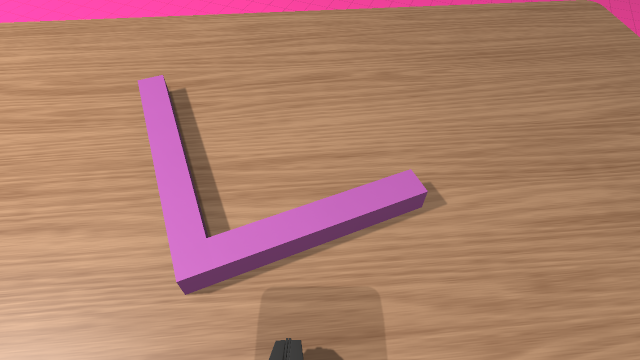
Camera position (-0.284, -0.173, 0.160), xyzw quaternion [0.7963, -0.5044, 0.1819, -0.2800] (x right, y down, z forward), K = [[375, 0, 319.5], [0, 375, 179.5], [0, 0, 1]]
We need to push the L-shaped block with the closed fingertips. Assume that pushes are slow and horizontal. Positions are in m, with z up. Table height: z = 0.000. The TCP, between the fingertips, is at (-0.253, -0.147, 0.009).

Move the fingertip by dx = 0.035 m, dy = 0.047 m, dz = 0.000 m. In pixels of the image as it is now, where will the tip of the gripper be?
(235, 233)

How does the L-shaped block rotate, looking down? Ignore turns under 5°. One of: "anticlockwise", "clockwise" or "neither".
neither
